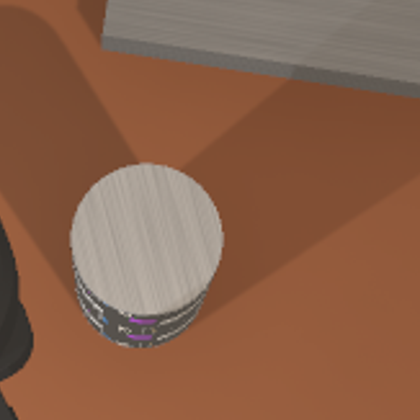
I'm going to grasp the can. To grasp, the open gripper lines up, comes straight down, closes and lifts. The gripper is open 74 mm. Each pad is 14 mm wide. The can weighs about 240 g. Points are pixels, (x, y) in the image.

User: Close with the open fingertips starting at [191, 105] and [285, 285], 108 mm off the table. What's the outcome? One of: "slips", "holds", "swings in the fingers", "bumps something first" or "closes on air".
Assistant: closes on air
